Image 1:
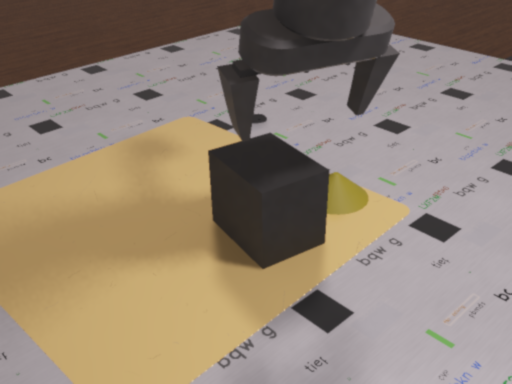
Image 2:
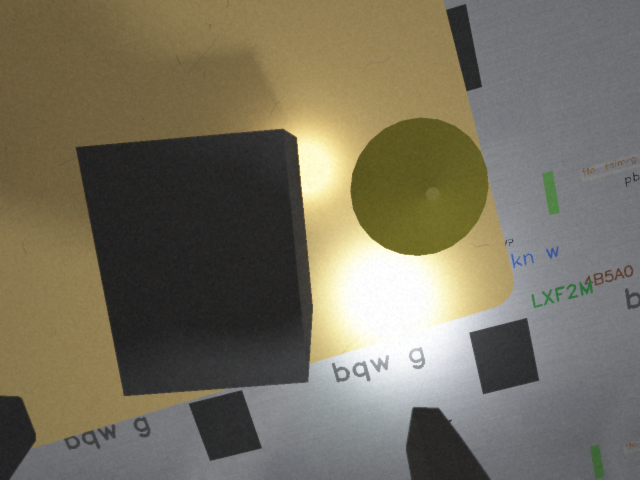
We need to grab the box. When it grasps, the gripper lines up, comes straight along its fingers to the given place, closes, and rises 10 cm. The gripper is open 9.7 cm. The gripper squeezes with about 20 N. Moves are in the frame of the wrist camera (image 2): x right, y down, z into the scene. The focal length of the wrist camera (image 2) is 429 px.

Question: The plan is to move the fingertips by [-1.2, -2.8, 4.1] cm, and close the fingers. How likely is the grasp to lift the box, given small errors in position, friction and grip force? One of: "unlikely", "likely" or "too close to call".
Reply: likely

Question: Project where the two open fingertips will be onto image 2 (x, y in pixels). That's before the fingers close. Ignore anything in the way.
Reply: [75, 288] and [351, 295]

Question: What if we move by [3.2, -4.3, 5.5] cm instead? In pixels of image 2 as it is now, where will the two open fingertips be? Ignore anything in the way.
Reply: [211, 246] and [463, 252]

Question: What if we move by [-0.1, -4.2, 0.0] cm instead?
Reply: [27, 250] and [407, 260]

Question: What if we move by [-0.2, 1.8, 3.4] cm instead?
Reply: [93, 427] and [382, 435]

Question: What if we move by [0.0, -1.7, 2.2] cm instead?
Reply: [77, 332] and [394, 340]

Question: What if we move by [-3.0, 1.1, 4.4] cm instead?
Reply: [26, 397] and [298, 405]
